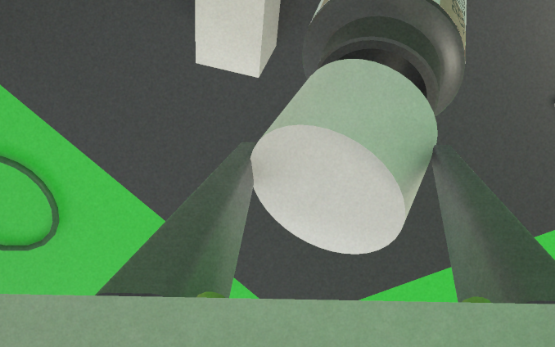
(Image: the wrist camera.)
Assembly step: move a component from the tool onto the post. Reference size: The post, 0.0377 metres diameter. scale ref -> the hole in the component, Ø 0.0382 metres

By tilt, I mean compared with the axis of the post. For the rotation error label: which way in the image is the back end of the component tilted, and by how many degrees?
Left, 11°
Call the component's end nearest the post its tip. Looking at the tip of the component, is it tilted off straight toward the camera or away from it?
Toward
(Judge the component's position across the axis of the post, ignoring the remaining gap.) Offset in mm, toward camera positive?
-2.4 mm
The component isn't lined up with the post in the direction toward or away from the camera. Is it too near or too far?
Too far
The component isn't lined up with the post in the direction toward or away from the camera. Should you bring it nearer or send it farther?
Nearer
